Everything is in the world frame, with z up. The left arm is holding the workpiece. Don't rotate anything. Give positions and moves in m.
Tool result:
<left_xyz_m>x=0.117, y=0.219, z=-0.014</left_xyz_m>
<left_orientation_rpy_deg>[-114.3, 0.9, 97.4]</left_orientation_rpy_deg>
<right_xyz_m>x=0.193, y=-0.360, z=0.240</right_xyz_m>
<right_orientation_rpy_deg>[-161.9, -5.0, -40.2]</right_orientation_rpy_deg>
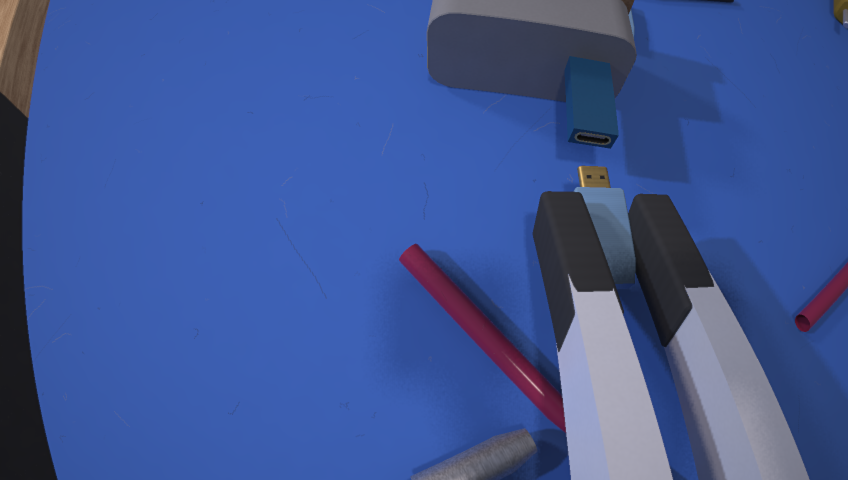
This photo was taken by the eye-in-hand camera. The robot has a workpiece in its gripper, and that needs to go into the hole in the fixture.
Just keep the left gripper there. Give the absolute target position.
x=0.117, y=0.219, z=-0.014
